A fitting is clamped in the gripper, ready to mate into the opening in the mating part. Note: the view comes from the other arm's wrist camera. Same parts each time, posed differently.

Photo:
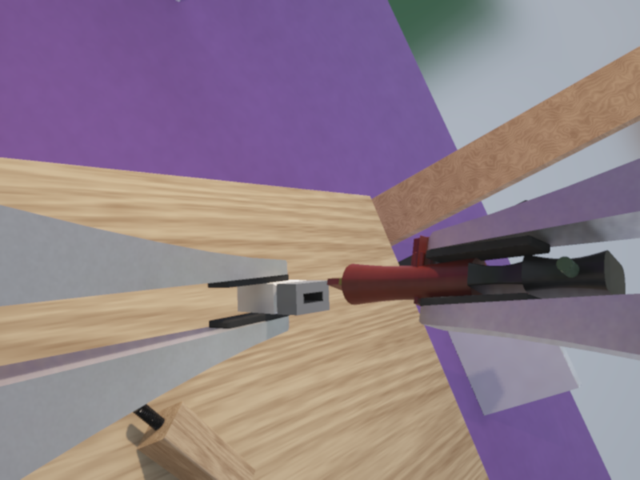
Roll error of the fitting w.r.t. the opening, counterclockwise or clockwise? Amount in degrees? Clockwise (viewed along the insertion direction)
clockwise, 18°
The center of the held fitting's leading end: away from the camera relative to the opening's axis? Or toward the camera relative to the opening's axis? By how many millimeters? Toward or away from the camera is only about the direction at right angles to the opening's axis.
toward, 0.3 mm
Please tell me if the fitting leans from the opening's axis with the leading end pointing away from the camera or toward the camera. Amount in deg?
0°
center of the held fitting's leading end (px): x=335, y=284
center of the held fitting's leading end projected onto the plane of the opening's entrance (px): x=312, y=284

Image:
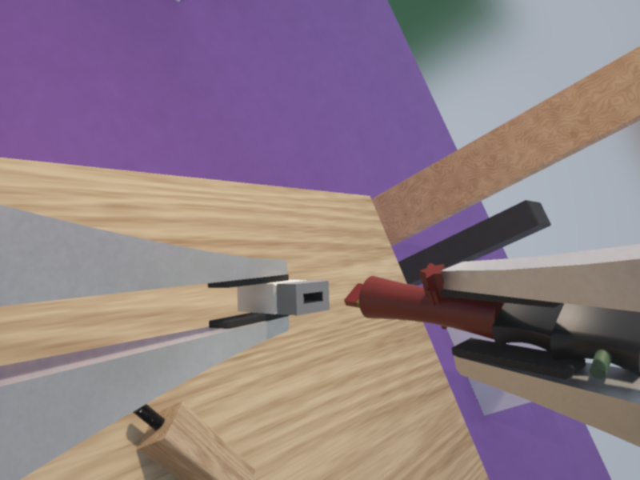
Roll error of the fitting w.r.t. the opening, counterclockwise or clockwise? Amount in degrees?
counterclockwise, 34°
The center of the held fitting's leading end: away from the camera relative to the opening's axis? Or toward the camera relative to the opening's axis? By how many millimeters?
toward, 0.4 mm
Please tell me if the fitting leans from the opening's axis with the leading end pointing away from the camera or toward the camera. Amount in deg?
toward, 1°
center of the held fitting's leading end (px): x=351, y=294
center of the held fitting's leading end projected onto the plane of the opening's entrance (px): x=312, y=292

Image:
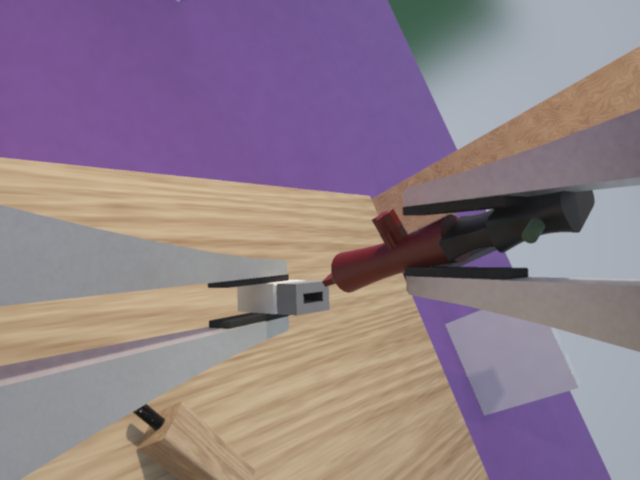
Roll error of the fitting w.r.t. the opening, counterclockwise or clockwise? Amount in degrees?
counterclockwise, 28°
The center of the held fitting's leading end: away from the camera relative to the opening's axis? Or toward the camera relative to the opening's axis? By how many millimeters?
toward, 0.4 mm
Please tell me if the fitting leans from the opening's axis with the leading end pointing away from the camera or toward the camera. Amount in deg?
away, 8°
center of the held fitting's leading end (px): x=330, y=277
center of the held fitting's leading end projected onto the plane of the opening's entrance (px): x=312, y=277

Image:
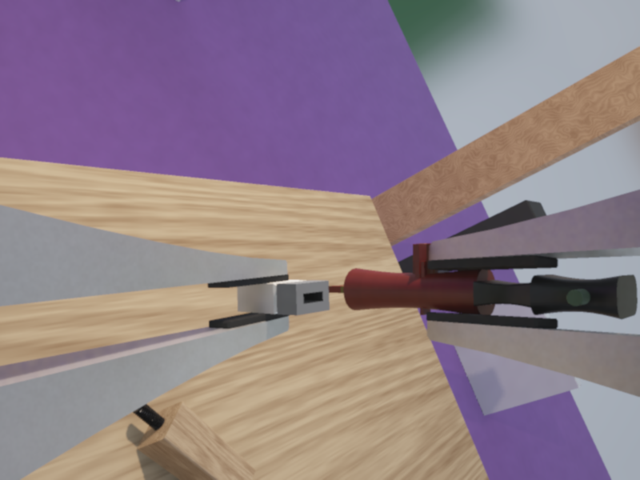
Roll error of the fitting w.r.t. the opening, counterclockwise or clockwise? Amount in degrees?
clockwise, 2°
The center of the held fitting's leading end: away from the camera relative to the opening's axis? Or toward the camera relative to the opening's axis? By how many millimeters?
toward, 2.8 mm
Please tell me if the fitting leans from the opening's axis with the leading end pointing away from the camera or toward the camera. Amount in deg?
0°
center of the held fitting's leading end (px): x=336, y=288
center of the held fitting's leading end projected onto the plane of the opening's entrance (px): x=306, y=288

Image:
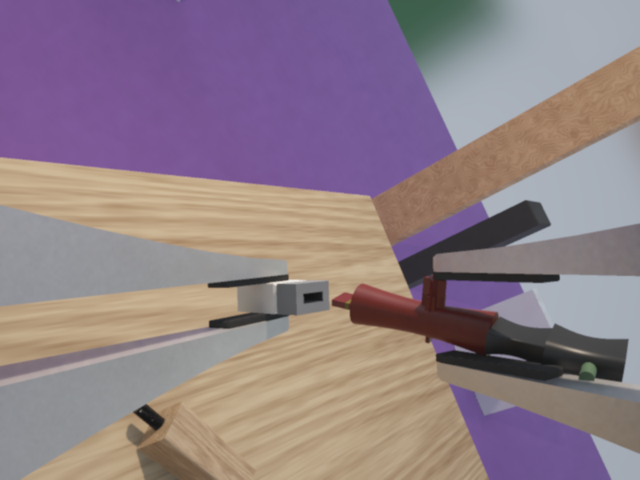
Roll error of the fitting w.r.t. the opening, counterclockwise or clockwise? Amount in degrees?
counterclockwise, 10°
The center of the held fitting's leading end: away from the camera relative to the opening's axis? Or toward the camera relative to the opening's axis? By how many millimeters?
away, 0.1 mm
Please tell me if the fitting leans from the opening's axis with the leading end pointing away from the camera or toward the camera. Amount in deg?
toward, 12°
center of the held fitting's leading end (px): x=337, y=298
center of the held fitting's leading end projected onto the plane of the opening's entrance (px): x=313, y=297

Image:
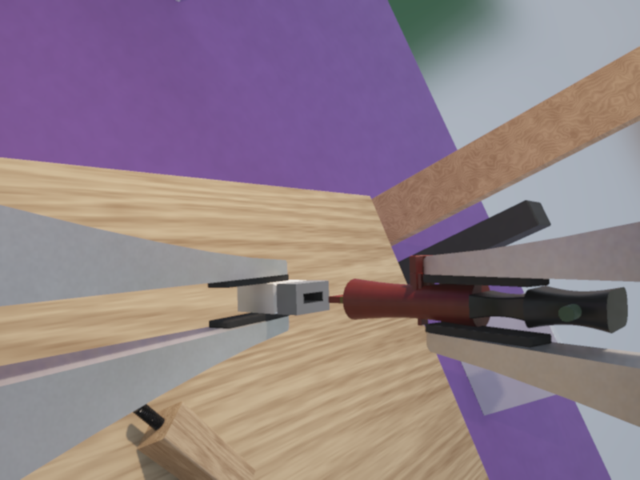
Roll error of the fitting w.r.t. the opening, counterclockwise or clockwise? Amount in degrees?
0°
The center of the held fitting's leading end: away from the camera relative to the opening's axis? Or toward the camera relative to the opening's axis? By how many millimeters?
0.0 mm
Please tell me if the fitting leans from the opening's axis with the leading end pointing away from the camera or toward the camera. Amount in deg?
0°
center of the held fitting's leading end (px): x=336, y=298
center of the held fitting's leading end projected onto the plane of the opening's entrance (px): x=313, y=297

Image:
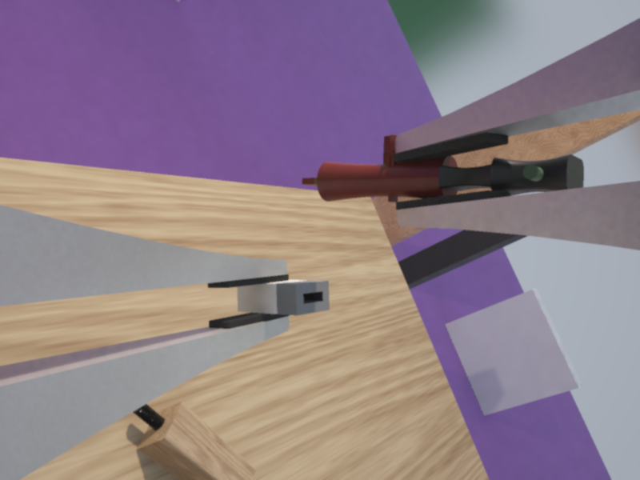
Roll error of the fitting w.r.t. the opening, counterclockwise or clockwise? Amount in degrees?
0°
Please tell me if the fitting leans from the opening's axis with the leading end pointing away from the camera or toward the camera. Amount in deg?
toward, 4°
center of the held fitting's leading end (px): x=309, y=182
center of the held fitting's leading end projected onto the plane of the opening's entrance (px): x=308, y=182

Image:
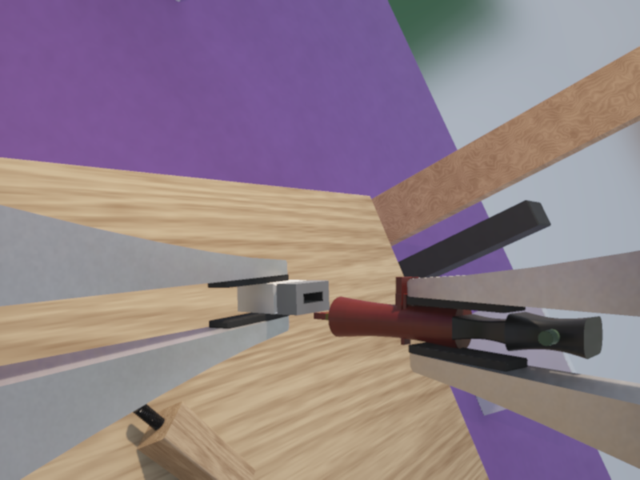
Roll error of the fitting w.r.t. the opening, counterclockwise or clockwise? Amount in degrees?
clockwise, 4°
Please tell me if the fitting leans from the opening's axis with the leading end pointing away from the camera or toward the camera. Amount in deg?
toward, 3°
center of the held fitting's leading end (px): x=321, y=315
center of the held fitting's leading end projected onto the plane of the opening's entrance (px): x=313, y=314
